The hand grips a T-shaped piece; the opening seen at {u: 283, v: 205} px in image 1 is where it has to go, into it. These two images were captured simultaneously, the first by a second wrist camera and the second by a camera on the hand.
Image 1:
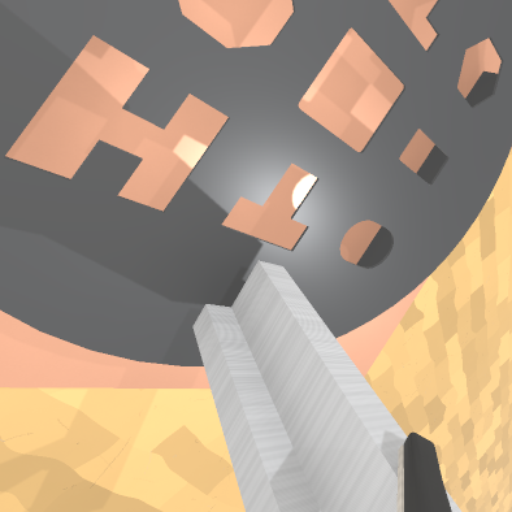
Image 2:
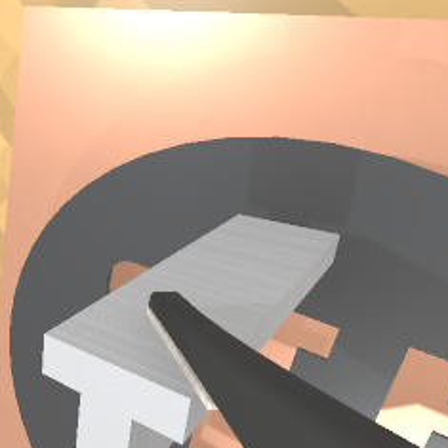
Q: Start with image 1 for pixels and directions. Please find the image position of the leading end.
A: (252, 296)
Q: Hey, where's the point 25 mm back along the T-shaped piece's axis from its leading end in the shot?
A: (271, 332)
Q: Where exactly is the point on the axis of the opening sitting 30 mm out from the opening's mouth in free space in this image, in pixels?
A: (311, 235)
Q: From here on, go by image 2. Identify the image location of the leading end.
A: (277, 265)
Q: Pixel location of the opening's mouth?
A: (272, 348)
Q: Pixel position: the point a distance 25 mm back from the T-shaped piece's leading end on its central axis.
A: (255, 286)
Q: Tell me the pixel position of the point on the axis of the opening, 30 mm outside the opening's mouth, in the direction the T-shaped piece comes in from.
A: (245, 376)
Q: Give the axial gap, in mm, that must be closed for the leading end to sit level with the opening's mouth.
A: 12.4 mm
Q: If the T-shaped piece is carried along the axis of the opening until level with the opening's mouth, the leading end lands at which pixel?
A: (287, 257)
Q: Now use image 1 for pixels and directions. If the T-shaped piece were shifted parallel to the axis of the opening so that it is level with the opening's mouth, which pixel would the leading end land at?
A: (243, 281)
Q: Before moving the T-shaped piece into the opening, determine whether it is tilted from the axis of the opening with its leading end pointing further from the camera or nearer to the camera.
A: further
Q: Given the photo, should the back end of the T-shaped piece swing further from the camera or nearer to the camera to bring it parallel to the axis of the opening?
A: further
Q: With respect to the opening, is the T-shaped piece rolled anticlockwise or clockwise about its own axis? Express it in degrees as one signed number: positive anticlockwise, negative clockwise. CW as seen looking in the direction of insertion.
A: 4
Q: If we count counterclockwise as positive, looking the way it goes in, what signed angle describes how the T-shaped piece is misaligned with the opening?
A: 4°
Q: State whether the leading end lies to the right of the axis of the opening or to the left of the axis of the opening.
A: left
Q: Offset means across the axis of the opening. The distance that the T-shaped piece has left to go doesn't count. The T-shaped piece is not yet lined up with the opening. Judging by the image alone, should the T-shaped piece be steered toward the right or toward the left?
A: Toward the right
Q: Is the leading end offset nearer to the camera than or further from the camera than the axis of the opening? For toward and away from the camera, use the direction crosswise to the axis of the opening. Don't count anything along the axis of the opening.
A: further
